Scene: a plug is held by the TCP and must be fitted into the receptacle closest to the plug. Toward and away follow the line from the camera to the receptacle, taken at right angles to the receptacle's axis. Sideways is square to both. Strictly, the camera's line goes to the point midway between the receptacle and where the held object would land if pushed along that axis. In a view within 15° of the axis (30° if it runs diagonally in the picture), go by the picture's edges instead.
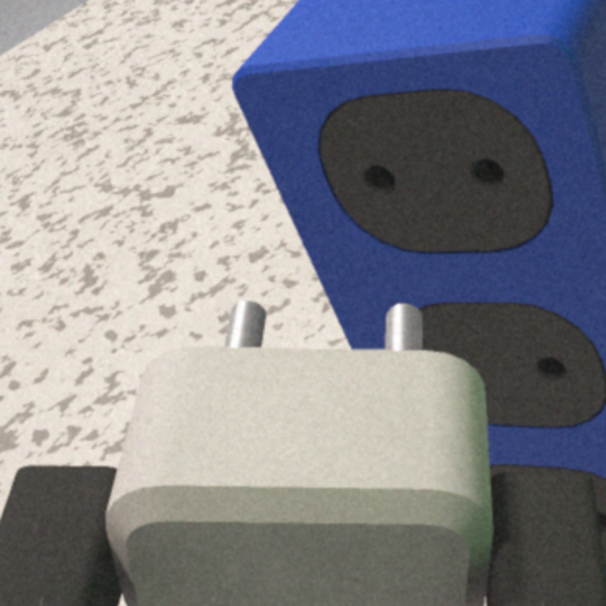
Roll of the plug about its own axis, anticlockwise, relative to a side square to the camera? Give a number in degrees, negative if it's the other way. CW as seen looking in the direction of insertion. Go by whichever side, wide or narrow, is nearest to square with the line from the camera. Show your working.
Across its tip, its midline runs from (231, 310) to (421, 314)
Square to the camera, that would run from (231, 304) to (420, 321)
So it's rolled about 5° anticlockwise
Answer: 5
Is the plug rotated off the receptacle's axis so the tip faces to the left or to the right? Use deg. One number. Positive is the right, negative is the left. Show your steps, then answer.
Tip at (327, 312)
30 mm back along its center line: (308, 509)
If it were straight, that would be at (212, 502)
The difference has a component of 85.6 px to the right
At about 9.64 px/mm, that's 85.6 / 9.64 = 8.9 mm
Its tail end leans asin(8.9 / 30) = 17° that way, so its tip points to the left
Answer: -17
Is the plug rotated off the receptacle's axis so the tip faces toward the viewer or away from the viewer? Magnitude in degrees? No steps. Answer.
away, 11°
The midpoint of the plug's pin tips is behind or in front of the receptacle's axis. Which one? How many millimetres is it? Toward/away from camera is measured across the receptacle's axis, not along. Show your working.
Tip at (327, 312), receptacle at (432, 176)
Gap along the axis ≈ 44.3 mm
Pushed straight in, it lands at (445, 115)
Its miss has a component of 59.0 px toward the viewer
Scale that way ≈ 4.97 px/mm
Offset = 59.0 / 4.97 = 11.9 mm
Answer: in front, 11.9 mm
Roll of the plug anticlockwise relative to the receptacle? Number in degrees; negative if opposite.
-20
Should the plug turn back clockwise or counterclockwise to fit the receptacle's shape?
counterclockwise
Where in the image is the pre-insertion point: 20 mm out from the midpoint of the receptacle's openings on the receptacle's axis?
(386, 257)
